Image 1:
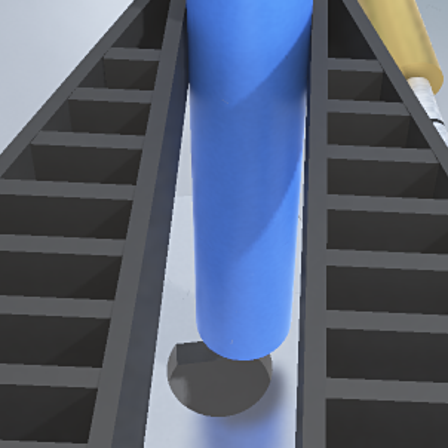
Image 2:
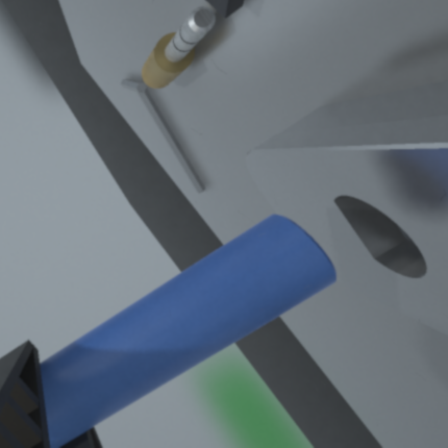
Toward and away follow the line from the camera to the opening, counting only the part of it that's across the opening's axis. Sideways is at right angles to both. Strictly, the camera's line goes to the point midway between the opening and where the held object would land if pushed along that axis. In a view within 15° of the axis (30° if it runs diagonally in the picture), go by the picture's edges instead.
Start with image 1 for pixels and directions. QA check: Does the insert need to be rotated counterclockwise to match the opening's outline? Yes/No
Yes
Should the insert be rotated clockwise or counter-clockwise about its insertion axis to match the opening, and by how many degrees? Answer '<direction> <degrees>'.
counter-clockwise 10
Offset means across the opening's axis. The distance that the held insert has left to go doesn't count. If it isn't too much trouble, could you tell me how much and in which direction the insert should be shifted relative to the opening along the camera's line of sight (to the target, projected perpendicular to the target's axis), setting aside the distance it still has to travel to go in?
2 mm toward the camera
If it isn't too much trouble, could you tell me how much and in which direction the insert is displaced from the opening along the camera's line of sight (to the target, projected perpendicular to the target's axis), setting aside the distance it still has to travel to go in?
2 mm away from the camera
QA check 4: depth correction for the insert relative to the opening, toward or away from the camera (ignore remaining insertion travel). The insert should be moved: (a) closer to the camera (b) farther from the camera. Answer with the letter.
a
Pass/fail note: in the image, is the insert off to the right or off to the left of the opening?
Off to the right
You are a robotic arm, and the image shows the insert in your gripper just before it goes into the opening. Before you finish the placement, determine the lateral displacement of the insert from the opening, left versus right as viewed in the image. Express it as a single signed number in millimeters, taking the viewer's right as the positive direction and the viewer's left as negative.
+3 mm
